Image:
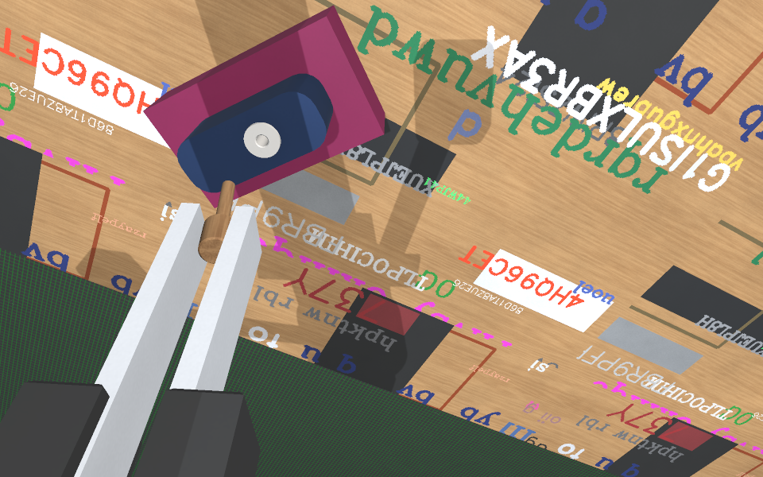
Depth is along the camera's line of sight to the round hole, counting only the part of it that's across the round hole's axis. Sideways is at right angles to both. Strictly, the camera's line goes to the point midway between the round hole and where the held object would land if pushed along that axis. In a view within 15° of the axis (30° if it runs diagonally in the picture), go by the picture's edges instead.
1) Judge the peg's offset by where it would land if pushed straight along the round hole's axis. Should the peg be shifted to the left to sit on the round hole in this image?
No

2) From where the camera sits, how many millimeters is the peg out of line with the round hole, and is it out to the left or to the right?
2.1 mm, to the left

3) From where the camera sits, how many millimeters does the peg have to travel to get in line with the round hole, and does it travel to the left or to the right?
2.1 mm, to the right

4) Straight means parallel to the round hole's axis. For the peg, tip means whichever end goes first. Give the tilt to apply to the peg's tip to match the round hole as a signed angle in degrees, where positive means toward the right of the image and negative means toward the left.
+10°

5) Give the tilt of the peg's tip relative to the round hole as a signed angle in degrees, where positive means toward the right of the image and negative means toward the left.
-10°

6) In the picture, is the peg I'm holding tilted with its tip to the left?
Yes
